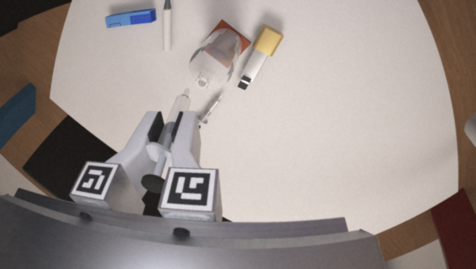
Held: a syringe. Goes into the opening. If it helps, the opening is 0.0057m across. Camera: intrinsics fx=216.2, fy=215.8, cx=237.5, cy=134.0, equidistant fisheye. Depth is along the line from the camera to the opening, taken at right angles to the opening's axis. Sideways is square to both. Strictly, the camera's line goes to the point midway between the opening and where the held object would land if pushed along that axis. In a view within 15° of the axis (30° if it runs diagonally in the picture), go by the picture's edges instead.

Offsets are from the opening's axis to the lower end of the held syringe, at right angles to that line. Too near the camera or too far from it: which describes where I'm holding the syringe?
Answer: Too near the camera.
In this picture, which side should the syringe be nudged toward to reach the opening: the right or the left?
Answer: It should be nudged toward the right.
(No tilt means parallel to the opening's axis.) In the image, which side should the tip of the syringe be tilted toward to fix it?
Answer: Right
